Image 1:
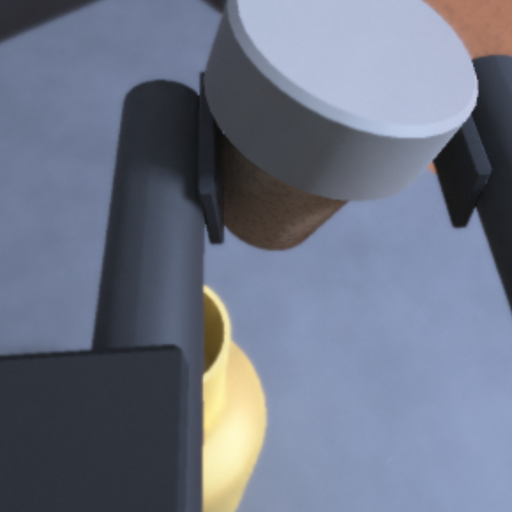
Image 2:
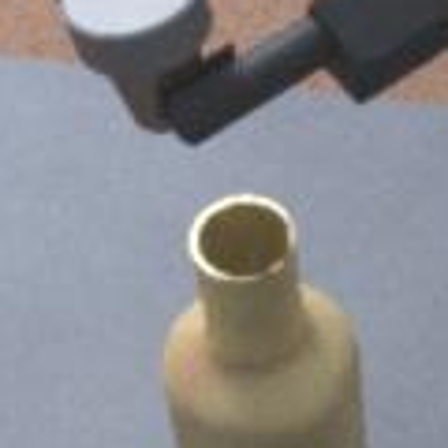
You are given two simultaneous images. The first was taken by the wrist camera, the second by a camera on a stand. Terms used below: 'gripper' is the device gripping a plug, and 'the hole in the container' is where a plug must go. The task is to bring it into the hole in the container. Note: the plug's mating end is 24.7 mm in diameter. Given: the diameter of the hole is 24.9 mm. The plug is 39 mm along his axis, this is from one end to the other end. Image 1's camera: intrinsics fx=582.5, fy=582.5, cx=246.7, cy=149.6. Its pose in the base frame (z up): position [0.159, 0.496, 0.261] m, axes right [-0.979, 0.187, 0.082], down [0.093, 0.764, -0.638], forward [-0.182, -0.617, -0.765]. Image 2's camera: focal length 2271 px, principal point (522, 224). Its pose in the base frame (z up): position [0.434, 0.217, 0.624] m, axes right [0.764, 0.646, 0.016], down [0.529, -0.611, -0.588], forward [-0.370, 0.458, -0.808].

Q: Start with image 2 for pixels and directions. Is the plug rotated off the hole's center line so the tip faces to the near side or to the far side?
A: Near side
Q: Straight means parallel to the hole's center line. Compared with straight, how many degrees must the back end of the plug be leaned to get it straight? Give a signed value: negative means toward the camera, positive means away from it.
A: -10°
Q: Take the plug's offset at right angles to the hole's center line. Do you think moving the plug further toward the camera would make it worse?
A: No
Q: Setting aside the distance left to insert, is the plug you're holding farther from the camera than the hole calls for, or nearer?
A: Farther
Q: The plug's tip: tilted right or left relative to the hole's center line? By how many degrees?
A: 7° right
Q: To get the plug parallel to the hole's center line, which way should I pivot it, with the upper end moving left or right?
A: Right
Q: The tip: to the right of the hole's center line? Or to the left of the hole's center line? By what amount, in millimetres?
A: 13.3 mm left
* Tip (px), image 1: (265, 204)
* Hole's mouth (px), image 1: (169, 331)
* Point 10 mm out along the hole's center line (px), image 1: (168, 312)
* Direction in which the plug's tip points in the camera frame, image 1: [-0.29, 0.63, 0.72]
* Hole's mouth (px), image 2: (243, 238)
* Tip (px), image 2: (170, 107)
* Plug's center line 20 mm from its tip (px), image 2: (150, 48)
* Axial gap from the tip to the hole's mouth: 43.0 mm
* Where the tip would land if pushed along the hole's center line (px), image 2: (187, 208)
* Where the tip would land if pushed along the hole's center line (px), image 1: (245, 308)
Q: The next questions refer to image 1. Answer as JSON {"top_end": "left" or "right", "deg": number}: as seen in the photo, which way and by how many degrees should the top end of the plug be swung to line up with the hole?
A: {"top_end": "left", "deg": 12}
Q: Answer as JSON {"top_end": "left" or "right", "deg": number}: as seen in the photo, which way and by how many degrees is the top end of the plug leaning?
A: {"top_end": "right", "deg": 12}
